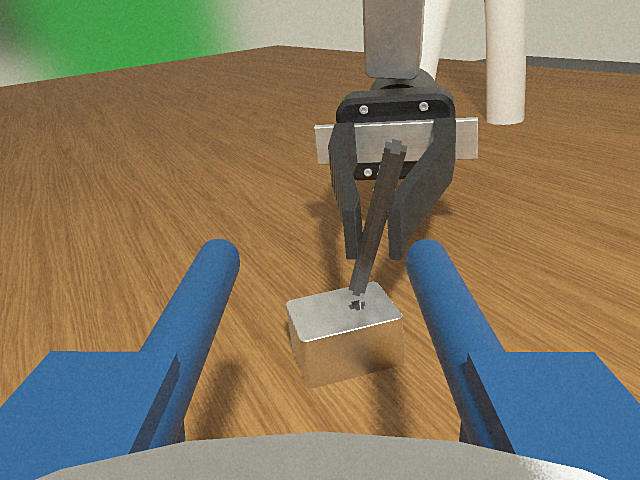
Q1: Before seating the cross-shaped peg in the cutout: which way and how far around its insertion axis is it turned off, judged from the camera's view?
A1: clockwise 26°

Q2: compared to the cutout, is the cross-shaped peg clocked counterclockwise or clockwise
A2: clockwise

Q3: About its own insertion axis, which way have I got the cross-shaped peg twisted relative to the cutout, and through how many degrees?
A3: Clockwise, through 26 degrees.

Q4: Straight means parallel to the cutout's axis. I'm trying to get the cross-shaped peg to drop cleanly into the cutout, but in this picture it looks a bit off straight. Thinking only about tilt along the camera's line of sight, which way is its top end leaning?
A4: Toward the camera

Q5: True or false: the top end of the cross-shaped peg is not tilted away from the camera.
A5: True

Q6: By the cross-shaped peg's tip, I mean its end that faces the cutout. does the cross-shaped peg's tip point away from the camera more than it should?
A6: yes

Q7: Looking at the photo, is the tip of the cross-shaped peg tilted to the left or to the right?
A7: To the left.

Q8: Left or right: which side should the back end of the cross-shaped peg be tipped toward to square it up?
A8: Left
